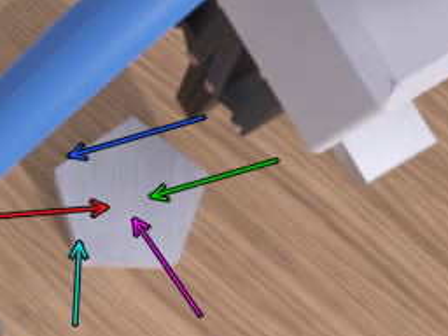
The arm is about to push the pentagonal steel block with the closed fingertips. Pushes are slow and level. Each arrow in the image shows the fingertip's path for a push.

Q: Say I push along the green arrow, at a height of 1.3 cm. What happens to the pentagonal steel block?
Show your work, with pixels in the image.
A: The push goes from [276, 160] to [151, 196].
In the image, it goes mostly left.
The center of mass is at [126, 202].
The push's line passes through the center of mass.
Pushing left, through the center of mass, slides it with almost no turn.
Answer: It slides along with almost no turn.
